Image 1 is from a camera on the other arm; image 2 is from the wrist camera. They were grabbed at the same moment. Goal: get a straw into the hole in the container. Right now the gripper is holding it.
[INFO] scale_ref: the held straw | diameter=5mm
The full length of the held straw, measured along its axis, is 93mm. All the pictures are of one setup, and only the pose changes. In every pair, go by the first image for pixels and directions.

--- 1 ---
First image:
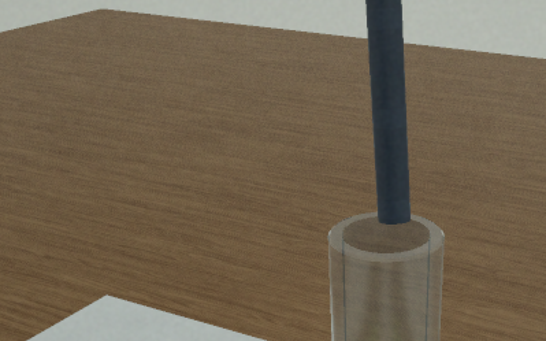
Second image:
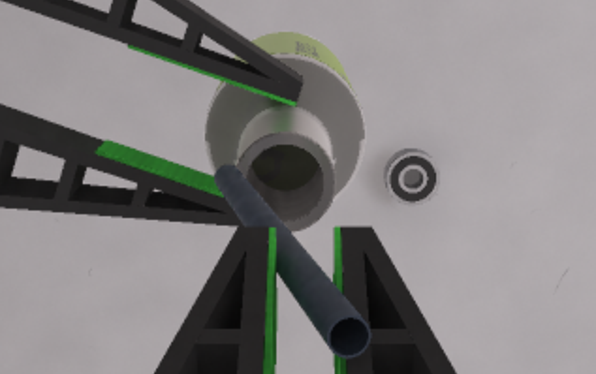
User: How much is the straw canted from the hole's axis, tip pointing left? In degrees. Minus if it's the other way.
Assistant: -3
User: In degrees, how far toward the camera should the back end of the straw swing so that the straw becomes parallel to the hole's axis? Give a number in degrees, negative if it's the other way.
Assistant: +10
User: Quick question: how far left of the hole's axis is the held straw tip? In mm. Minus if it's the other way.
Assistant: -1.3
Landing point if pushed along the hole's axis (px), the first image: (394, 262)

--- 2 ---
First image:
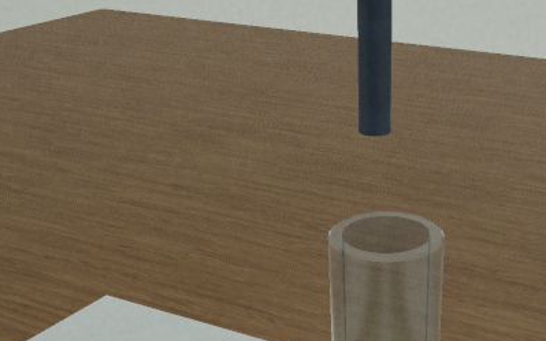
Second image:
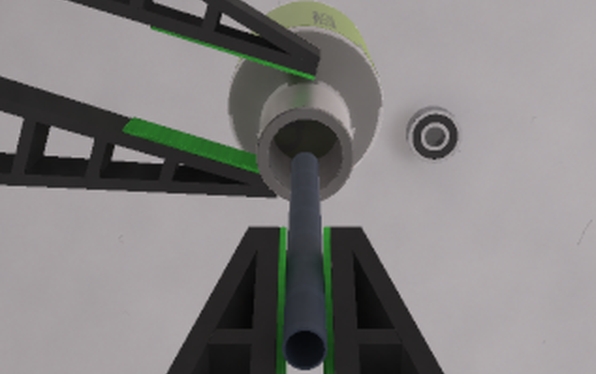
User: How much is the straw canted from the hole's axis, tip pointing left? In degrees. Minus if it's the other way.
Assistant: 0
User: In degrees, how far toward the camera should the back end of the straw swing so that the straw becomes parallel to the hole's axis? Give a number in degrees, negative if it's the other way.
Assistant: 0
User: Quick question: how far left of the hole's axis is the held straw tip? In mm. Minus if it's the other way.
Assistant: +1.8
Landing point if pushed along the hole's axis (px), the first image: (375, 235)

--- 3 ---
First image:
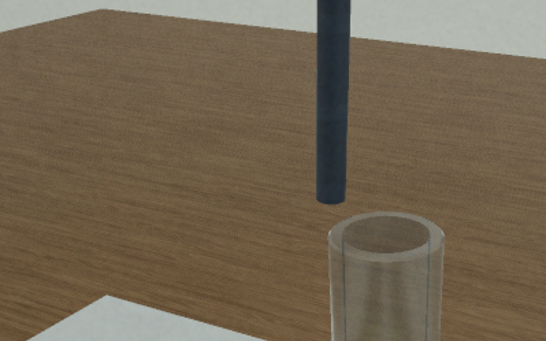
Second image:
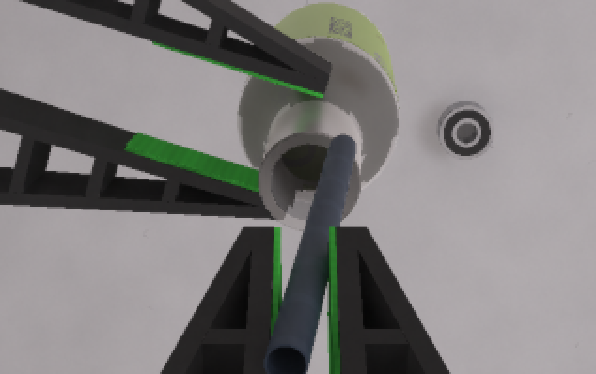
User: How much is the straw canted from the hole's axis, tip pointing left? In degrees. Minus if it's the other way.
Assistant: +3
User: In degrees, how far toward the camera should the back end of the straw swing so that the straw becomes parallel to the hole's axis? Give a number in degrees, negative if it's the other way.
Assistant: -3
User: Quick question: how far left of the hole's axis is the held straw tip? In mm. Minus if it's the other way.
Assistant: +9.1
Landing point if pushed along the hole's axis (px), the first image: (331, 224)

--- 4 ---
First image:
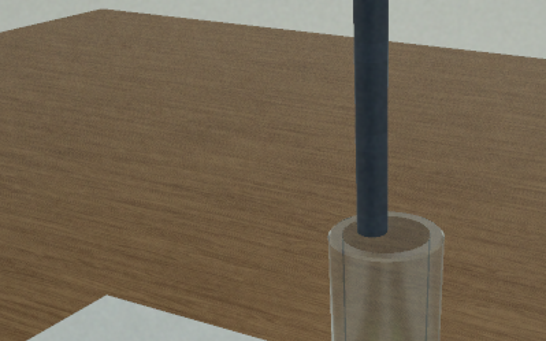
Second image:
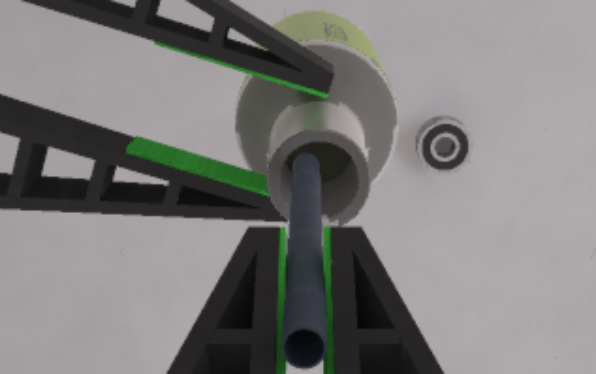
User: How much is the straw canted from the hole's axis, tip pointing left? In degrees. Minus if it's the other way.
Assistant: 0
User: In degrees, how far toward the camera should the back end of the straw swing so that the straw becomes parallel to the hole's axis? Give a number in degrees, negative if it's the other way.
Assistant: 0
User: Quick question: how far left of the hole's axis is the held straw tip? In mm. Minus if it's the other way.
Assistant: +2.3
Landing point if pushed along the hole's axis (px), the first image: (372, 242)

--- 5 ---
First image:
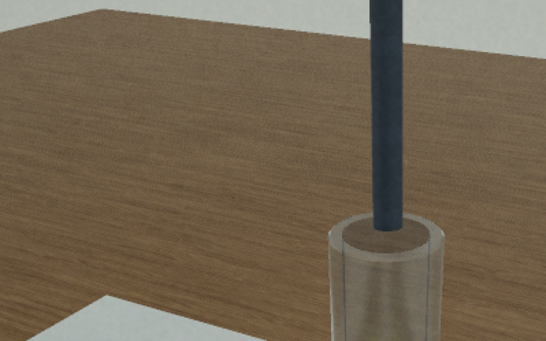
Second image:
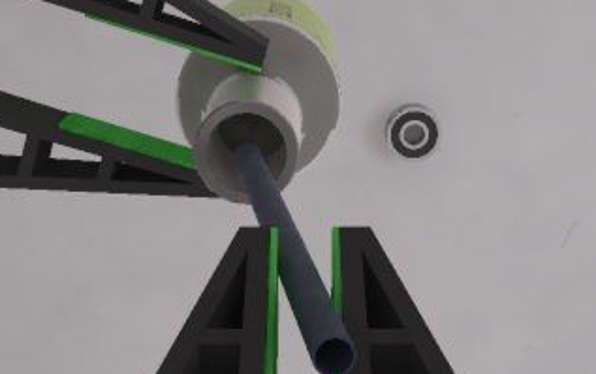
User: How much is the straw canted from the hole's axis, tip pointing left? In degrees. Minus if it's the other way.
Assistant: -1
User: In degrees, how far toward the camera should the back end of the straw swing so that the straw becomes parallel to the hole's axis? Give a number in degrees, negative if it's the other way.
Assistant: +9
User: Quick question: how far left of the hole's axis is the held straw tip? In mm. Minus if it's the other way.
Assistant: -0.3
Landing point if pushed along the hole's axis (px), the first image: (387, 233)

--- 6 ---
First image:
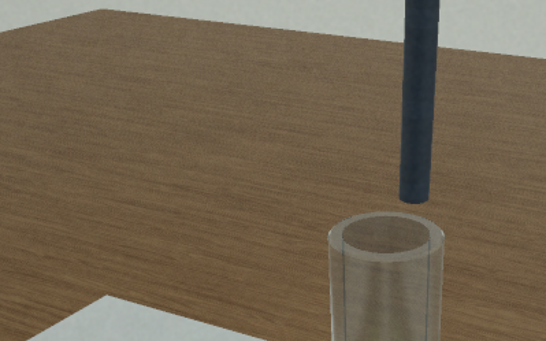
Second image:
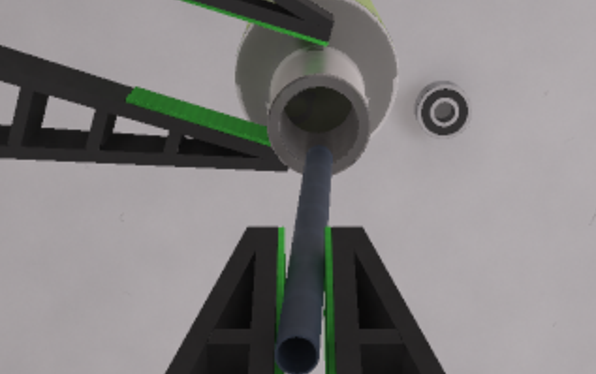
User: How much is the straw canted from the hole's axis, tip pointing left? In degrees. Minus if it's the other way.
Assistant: +1
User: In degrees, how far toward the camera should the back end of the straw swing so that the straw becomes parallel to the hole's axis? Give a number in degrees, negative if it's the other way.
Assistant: -2
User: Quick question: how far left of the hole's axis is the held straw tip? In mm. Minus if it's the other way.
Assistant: -4.5
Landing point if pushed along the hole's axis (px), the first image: (413, 230)
